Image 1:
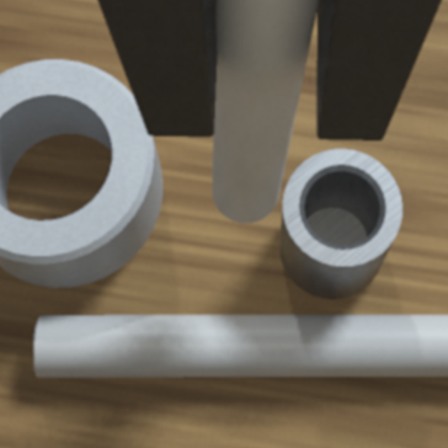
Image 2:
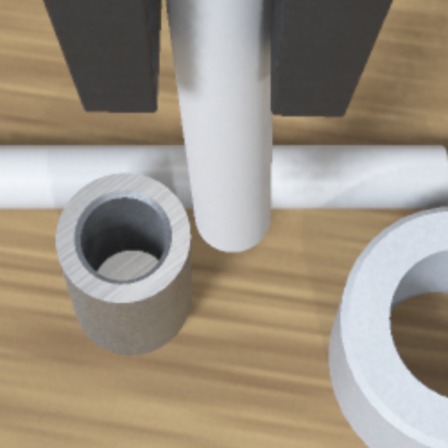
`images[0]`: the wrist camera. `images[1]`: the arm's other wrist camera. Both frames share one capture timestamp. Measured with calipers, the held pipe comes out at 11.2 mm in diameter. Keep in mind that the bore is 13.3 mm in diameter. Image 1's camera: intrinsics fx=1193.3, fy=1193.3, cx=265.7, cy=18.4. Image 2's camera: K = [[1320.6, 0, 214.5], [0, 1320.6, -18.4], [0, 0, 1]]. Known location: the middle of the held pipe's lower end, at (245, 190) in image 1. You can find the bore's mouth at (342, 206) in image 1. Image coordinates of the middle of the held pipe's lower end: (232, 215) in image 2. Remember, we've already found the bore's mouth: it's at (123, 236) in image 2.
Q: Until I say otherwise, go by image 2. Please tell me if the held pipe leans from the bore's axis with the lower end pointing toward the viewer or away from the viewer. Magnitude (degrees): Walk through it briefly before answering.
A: If it were straight, the held pipe would be seen about 20° from end-on
It's seen about 19° from end-on
Its upper end leans 20 - 19 = 1° toward the viewer, so its lower end points away from the viewer
Final answer: Away, 1 deg
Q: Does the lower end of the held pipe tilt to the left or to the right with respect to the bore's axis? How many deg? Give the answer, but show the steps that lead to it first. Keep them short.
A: Lower end at (232, 215)
50 mm back along its center line: (224, 73)
If it were straight, that would be at (241, 66)
The difference has a component of 17.2 px to the left
At about 8.76 px/mm, that's 17.2 / 8.76 = 2.0 mm
Its upper end leans asin(2.0 / 50) = 2° that way, so its lower end points to the right
Final answer: Right, 2 deg
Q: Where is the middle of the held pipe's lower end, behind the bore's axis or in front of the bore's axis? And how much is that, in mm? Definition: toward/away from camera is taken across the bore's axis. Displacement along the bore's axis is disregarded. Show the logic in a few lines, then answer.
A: Image 2: lower end at (232, 215), bore at (123, 236)
Image 1: lower end at (245, 190), bore at (342, 206)
Let g be the gap along the axis, d the offset away from image 2's camera, and s the offset to the right in image 2
s ≈ 16.6 mm
In image 2 it looks 0.2 mm out along the axis: 0.32 g + 0.94 d - 0.12 s = 0.2
In image 1 it looks -1.8 mm out along the axis: 0.25 g - 0.91 d - 0.33 s = -1.8
Solving: g = 10.4 mm, d = -1.2 mm
Final answer: In front, 1.2 mm
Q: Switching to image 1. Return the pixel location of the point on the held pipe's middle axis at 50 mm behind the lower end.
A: (257, 81)
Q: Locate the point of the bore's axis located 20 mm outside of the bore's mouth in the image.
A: (351, 175)
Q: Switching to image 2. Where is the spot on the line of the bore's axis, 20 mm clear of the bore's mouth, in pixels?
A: (115, 190)
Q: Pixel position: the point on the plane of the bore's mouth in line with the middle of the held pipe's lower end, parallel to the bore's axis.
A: (231, 237)
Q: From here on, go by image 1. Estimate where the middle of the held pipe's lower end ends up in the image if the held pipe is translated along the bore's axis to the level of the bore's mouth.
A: (246, 205)
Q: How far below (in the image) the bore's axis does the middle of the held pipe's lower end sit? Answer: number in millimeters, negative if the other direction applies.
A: -0.2
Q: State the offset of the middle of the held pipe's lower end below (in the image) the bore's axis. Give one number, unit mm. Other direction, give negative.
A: -0.2
